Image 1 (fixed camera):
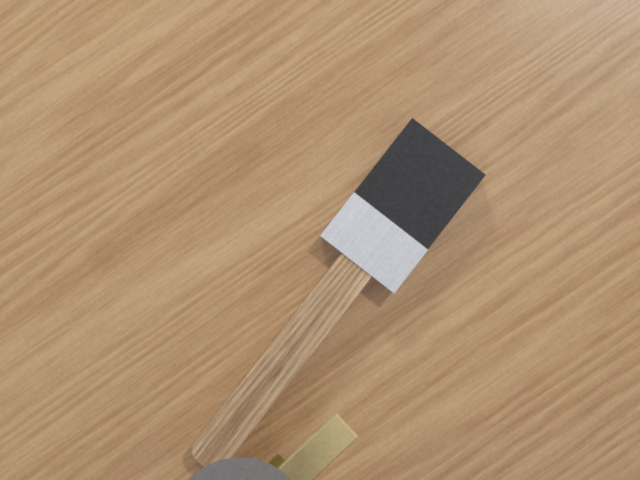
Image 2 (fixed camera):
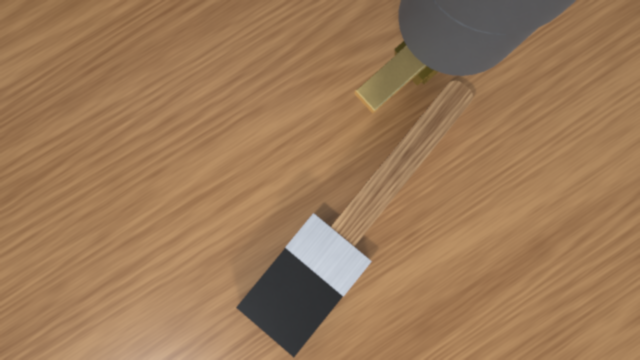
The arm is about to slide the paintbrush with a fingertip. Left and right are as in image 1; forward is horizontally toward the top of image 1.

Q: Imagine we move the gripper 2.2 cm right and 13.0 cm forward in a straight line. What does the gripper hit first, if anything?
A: The paintbrush
